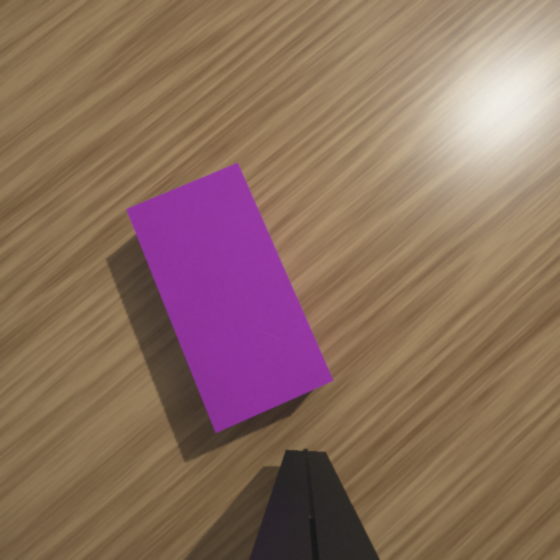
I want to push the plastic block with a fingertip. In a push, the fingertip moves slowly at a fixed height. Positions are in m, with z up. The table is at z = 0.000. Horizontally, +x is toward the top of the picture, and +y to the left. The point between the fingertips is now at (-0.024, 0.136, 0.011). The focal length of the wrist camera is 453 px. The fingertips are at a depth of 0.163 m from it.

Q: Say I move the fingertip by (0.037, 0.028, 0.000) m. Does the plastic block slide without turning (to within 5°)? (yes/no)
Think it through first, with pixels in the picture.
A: The push goes from (304, 469) to (227, 363).
In the picture, it goes mostly up.
The center of mass is at (231, 295).
The push's line passes left of the center of mass.
Pushing up, left of the center of mass, turns it clockwise.
Answer: no
